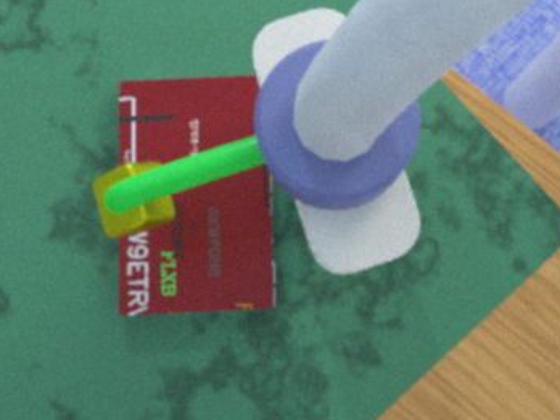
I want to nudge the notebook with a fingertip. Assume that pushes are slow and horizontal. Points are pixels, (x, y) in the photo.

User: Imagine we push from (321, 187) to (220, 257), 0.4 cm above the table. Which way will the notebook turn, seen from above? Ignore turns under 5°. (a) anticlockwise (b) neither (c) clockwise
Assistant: c
